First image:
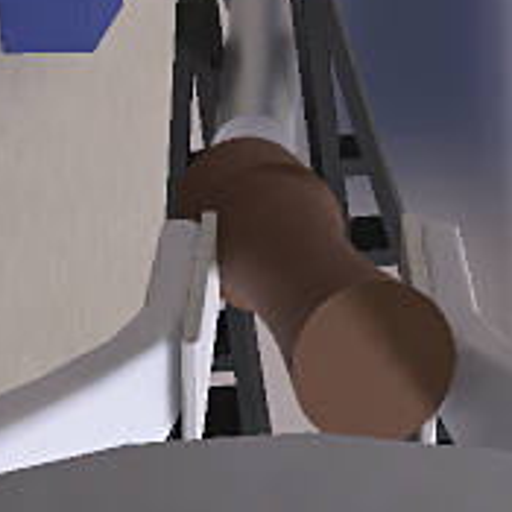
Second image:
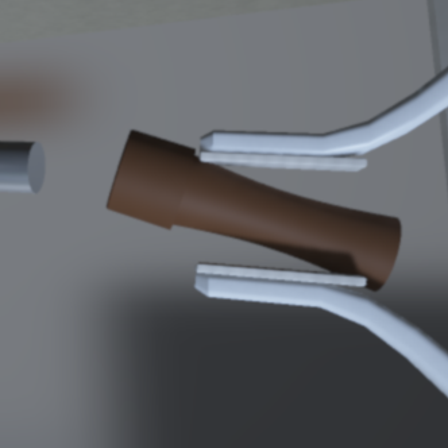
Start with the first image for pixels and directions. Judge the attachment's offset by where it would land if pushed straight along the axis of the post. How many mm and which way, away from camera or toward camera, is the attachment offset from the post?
1.3 mm toward the camera.

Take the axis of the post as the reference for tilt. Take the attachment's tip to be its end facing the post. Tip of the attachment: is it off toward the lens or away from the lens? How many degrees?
Away from the lens, 15°

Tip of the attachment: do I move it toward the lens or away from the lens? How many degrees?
Toward the lens, 15°

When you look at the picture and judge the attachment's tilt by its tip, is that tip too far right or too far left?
The tip is too far left.

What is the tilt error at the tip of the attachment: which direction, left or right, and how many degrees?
Left, 14°

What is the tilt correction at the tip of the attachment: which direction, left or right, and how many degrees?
Right, 14°
